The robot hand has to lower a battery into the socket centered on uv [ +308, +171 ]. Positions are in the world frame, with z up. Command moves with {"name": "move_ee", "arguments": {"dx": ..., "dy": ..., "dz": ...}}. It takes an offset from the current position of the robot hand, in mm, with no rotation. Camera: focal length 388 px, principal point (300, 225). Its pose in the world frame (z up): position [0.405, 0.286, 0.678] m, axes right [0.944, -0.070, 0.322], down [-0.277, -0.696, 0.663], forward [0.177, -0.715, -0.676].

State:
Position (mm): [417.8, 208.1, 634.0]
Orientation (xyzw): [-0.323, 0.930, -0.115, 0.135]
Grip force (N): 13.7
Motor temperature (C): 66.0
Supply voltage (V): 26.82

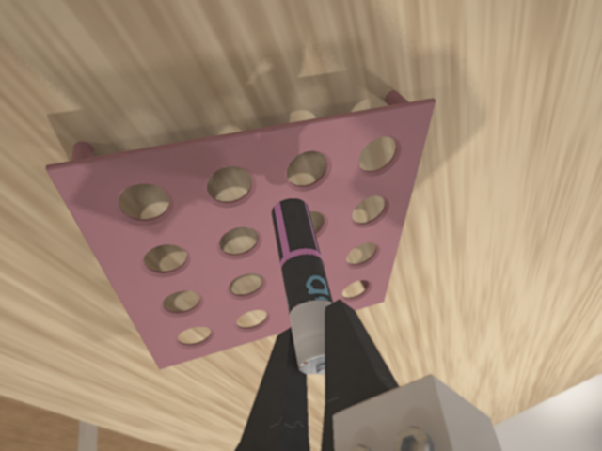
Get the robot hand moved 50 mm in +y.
{"name": "move_ee", "arguments": {"dx": 0.0, "dy": 50.0, "dz": 0.0}}

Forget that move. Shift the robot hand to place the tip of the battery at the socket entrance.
{"name": "move_ee", "arguments": {"dx": 10.2, "dy": 1.3, "dz": -12.7}}
